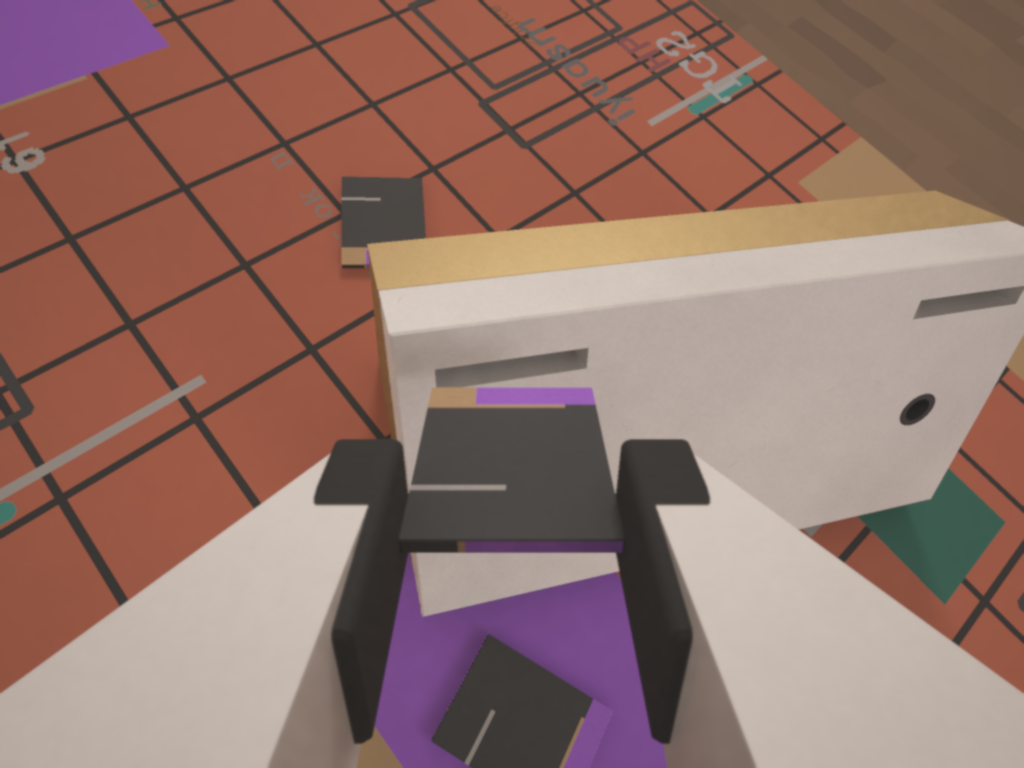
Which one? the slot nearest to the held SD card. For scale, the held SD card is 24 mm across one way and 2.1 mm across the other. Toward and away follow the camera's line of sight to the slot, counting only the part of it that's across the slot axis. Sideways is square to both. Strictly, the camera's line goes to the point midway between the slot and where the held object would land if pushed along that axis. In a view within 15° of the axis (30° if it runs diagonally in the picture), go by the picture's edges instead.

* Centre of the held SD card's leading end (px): (512, 392)
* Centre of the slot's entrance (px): (513, 369)
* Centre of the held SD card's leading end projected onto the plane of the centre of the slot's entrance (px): (496, 360)
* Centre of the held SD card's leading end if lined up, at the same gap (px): (530, 401)

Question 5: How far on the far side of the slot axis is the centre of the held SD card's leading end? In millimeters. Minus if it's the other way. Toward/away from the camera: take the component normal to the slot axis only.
-3.1

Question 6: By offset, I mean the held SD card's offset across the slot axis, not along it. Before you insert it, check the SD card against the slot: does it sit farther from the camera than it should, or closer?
Closer

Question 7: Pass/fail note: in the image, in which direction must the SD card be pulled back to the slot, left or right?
Right

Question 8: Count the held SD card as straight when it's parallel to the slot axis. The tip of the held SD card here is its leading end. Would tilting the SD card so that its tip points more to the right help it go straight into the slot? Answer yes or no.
no

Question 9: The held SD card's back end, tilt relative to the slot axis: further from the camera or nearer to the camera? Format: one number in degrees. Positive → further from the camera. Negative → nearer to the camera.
-11

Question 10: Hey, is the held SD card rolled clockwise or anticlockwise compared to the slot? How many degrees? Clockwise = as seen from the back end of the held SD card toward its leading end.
0°
